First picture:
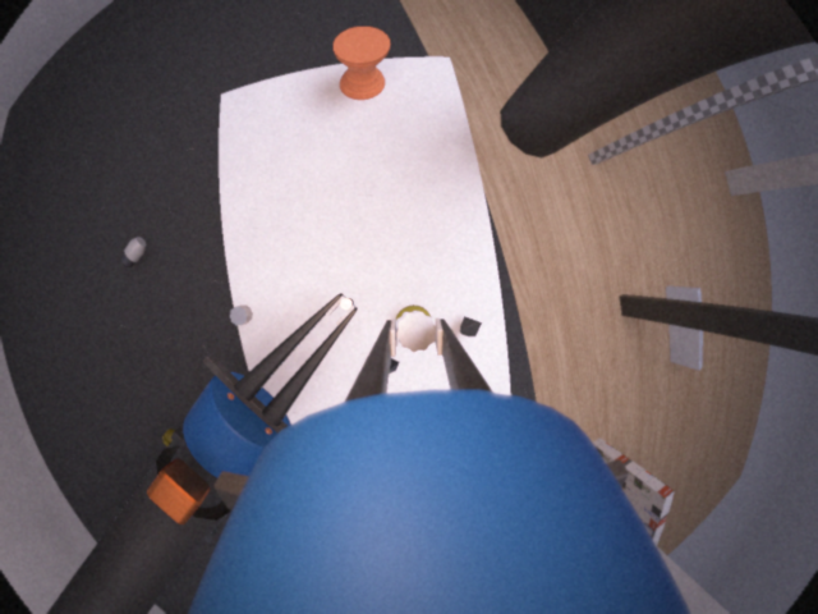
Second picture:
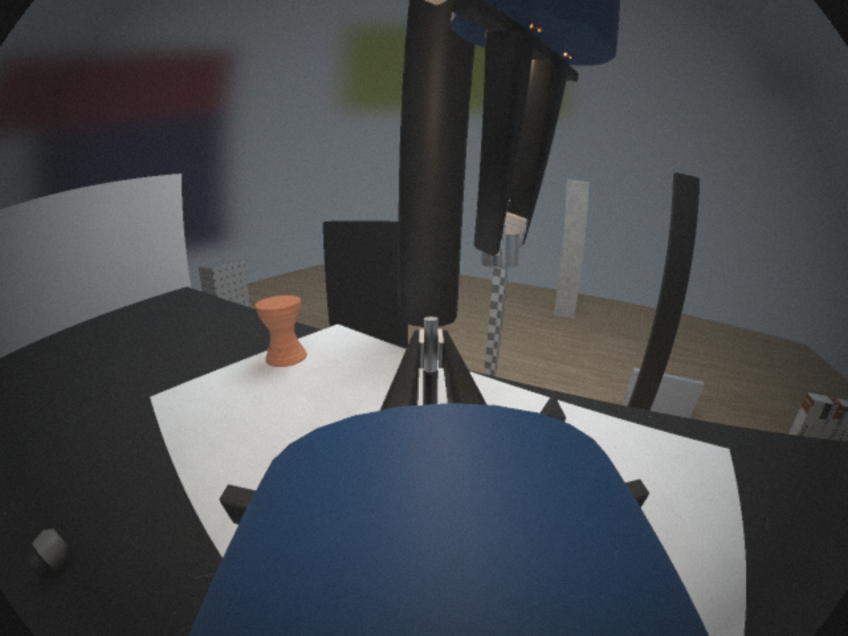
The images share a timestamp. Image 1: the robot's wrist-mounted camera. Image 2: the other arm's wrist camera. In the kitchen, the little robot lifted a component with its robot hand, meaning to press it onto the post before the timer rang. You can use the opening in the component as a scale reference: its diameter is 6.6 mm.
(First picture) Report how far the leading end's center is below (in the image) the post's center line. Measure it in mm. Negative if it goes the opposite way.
13

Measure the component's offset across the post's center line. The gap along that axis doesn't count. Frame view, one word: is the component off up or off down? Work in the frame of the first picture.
down

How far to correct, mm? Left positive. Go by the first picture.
35 mm

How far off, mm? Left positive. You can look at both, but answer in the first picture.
-35 mm
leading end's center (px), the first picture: (412, 329)
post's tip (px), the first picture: (346, 303)
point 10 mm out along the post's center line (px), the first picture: (345, 304)
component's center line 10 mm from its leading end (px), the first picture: (415, 331)
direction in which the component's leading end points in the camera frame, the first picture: [-0.11, -0.02, 0.99]
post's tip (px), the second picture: (430, 318)
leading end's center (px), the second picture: (499, 264)
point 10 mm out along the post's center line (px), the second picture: (430, 297)
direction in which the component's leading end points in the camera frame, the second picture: [0.04, 0.95, 0.30]
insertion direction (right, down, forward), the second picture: [0.00, 0.97, 0.26]
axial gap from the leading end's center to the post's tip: 24 mm
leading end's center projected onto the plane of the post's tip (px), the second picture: (497, 310)
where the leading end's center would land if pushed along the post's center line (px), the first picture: (405, 325)

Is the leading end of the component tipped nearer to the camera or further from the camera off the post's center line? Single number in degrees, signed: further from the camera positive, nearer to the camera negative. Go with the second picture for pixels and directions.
3
